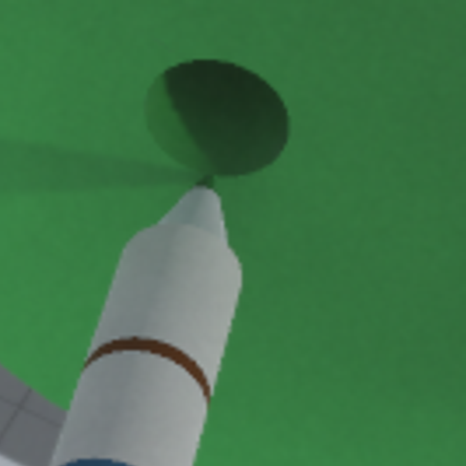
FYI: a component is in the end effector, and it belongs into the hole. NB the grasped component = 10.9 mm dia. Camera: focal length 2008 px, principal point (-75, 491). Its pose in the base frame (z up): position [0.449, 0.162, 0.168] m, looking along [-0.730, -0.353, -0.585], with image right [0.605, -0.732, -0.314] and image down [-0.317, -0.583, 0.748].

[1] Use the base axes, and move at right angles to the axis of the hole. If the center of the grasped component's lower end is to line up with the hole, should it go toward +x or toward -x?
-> +x

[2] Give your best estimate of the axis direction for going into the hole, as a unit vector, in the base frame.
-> [0.00, 0.00, -1.00]

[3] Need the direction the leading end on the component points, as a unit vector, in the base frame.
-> [-0.09, -0.02, -1.00]

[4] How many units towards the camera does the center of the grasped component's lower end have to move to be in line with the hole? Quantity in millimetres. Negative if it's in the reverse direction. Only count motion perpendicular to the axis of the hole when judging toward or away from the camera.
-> 7

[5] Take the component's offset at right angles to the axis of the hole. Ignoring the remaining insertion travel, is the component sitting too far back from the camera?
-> Yes.

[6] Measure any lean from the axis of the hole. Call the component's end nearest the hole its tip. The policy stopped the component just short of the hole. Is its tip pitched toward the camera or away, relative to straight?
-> Its tip is pitched away from the camera.

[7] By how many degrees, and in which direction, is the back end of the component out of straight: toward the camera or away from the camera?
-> 5°, toward the camera

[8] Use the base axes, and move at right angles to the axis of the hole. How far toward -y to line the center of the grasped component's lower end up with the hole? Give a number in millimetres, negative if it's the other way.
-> -5

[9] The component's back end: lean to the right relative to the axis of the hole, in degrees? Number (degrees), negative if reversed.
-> 1

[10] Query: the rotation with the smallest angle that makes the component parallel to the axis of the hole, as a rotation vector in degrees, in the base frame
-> [1, -5, 0]
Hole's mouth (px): (216, 119)
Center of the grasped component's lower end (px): (209, 179)
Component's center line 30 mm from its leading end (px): (143, 394)
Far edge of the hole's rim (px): (197, 171)
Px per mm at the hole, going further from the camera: 8.5

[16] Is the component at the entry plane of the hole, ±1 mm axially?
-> Yes
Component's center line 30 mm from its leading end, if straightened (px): (127, 412)
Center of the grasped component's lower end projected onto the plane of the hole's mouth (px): (209, 177)
